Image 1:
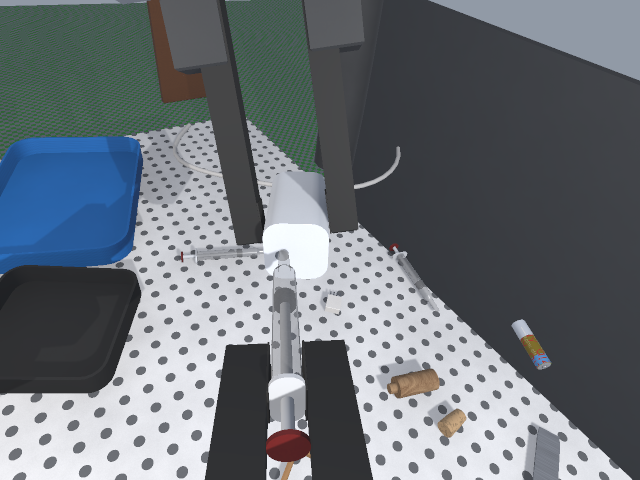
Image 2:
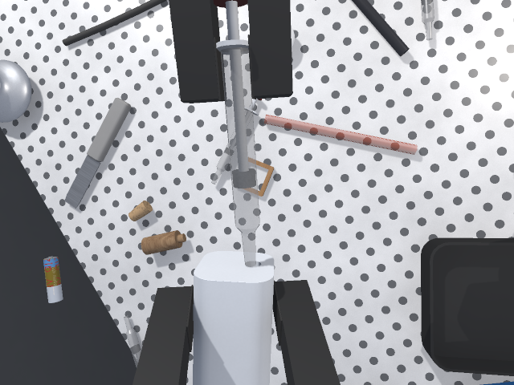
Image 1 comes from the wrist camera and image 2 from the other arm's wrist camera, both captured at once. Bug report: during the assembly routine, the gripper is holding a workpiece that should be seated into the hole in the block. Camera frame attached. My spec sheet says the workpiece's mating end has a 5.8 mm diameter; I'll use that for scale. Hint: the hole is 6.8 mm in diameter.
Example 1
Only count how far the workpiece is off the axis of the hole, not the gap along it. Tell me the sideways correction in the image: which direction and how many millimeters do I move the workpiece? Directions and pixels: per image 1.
Left, 0.8 mm
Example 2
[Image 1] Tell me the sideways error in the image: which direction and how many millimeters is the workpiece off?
Right, 0.8 mm
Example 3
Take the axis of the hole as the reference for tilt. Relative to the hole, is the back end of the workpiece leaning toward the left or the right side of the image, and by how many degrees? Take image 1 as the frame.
Toward the right side, 4 degrees
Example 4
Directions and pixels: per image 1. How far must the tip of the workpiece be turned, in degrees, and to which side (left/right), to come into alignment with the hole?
4 degrees, right
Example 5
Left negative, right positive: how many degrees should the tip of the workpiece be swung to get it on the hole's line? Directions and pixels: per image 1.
4°
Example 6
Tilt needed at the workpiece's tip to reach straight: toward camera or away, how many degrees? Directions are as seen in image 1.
Toward, 9°
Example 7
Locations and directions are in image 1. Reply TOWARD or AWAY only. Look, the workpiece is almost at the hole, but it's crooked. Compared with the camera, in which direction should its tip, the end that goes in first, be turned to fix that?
TOWARD
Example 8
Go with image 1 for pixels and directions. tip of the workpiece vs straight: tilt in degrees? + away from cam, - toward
+9°
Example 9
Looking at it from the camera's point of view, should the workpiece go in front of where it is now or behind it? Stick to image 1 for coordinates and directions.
behind
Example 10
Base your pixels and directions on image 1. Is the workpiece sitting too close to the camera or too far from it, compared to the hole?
Too close
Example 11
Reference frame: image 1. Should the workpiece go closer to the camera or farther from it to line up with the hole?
Farther
